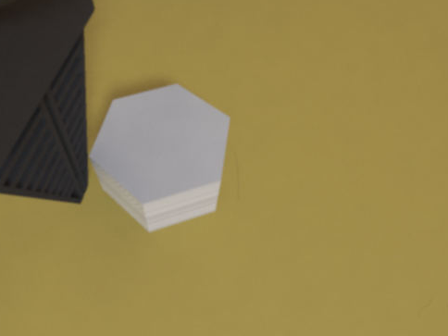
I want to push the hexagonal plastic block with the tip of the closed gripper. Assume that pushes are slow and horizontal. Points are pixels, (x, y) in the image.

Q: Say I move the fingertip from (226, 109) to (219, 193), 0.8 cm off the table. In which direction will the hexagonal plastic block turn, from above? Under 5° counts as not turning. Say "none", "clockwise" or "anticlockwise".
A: clockwise
